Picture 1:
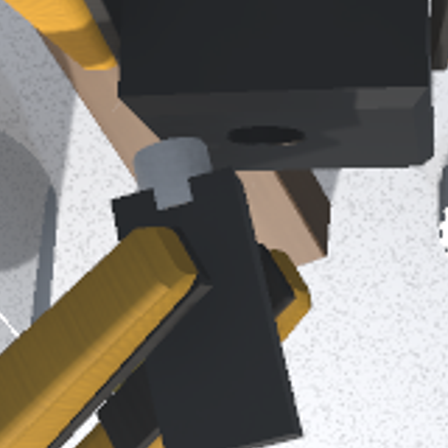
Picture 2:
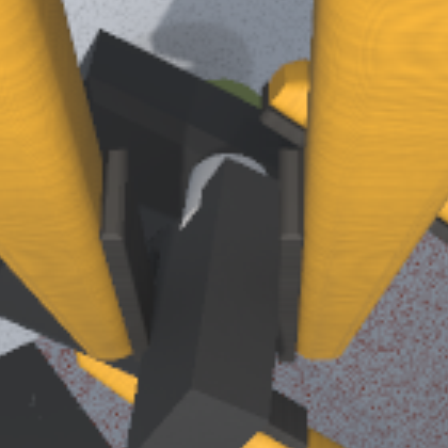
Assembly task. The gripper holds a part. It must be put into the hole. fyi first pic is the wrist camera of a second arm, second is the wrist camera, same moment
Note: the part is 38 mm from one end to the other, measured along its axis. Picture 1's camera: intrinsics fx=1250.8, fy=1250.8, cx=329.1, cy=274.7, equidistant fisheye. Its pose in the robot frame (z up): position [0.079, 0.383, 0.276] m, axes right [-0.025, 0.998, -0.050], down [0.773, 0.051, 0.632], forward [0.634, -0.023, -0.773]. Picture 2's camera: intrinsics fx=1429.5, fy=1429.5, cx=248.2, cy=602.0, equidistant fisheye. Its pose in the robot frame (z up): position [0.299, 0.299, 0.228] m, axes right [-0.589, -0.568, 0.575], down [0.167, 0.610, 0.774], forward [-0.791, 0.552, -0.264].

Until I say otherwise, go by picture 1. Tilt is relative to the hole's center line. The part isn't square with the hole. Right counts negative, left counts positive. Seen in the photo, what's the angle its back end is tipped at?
-13°
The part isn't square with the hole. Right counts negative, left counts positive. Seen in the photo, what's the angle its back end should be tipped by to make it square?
13°
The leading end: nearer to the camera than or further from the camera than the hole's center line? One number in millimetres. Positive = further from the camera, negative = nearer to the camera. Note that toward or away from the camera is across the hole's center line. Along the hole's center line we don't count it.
3.3
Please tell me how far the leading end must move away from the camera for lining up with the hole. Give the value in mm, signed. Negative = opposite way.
-3.3
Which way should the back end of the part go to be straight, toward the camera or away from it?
Away from the camera, by 6°.
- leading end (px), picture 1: [169, 151]
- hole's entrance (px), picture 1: [266, 136]
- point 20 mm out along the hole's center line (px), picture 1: [265, 297]
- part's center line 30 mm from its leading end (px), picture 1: [221, 382]
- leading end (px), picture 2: [230, 182]
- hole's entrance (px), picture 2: [187, 259]
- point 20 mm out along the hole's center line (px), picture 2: [178, 354]
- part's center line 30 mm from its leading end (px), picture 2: [202, 379]
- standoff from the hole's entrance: 1.3 mm
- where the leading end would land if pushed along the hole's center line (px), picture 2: [231, 177]
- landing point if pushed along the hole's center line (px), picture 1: [169, 141]
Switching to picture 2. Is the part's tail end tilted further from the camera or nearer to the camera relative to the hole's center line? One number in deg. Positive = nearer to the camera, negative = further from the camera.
-14
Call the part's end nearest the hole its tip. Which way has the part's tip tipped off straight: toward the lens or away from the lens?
Toward the lens, by 14°.
